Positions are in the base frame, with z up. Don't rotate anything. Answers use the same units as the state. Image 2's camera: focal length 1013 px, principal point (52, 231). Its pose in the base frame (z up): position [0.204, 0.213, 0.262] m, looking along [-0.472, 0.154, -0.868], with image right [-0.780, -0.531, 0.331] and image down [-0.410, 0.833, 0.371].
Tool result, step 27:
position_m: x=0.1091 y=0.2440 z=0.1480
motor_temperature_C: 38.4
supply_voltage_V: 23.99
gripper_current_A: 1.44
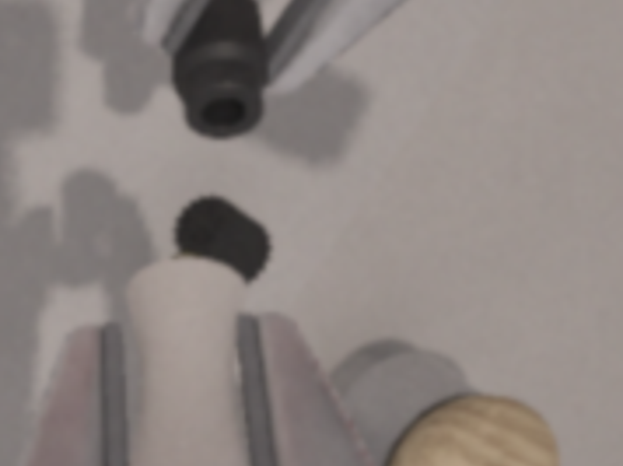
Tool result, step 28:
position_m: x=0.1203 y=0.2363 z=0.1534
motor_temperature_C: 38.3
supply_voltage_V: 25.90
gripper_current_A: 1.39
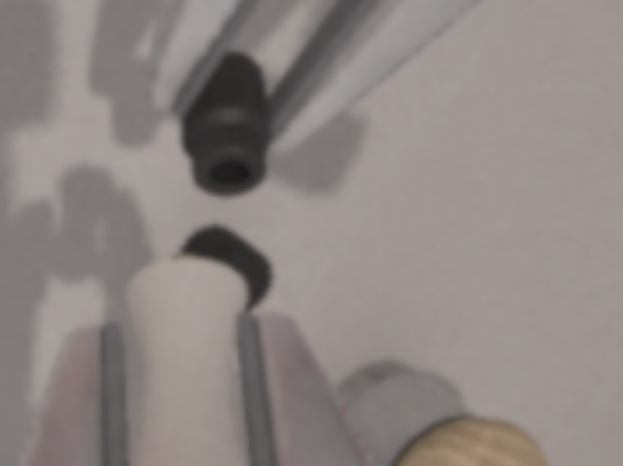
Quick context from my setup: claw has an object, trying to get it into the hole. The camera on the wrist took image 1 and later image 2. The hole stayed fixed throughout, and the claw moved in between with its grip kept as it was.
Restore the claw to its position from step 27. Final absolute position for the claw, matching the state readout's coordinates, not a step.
x=0.1091 y=0.2440 z=0.1480

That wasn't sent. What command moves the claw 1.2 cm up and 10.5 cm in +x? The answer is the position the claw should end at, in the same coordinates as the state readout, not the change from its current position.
x=0.2253 y=0.2363 z=0.1654

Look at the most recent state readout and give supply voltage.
25.90 V
